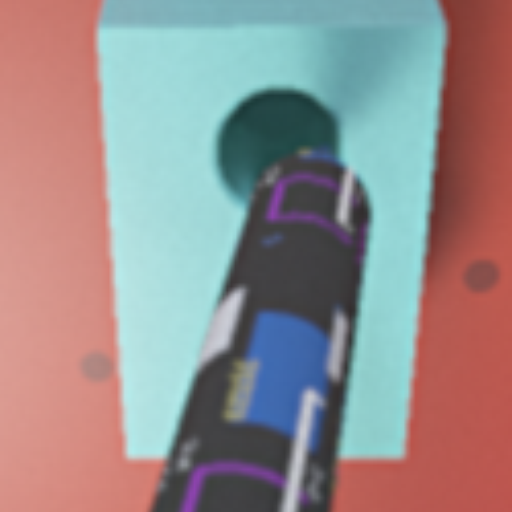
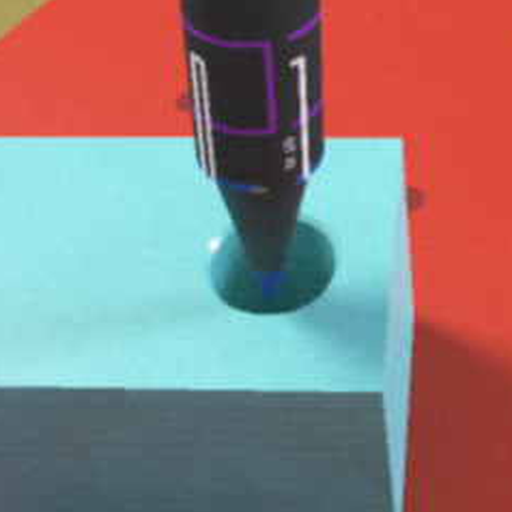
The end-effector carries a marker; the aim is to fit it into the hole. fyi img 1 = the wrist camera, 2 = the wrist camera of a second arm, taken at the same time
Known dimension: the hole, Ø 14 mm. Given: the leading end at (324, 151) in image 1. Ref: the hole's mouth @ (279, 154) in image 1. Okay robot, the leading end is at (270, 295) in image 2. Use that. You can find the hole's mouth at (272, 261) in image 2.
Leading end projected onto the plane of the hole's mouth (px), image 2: (270, 297)

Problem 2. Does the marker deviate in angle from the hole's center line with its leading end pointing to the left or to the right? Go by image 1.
Right
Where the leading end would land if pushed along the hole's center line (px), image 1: (324, 150)
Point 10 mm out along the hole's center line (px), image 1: (281, 191)
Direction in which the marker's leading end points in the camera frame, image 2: [-0.01, 0.76, 0.65]

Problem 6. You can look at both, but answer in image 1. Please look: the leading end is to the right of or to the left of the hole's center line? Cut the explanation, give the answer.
Right

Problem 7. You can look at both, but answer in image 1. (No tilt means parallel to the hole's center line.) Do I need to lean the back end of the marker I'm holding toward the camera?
No.

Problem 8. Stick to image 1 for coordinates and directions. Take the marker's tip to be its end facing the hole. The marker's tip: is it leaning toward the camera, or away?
away
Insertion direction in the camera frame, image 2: [0.05, 0.68, 0.74]
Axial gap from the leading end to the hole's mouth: 0.02 cm
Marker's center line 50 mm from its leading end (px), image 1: (278, 353)
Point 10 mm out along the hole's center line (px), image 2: (260, 198)
